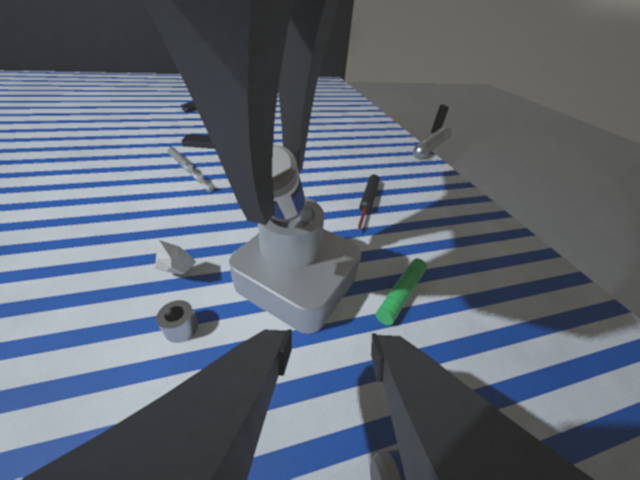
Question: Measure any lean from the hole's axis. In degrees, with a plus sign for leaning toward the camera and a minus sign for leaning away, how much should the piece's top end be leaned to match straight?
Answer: -32°

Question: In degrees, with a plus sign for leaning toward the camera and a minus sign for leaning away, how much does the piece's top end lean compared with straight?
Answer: +32°

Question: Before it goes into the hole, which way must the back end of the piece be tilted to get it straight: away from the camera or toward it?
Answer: The back end must be tilted 32° away from the camera.

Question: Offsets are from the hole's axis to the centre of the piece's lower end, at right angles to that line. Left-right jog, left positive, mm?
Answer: -3 mm

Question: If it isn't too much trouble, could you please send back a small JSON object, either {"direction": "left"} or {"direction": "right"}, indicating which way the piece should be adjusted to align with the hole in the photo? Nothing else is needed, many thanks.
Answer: {"direction": "right"}

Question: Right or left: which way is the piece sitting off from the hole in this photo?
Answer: left

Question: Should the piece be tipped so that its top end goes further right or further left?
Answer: right

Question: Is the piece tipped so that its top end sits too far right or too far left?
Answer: left
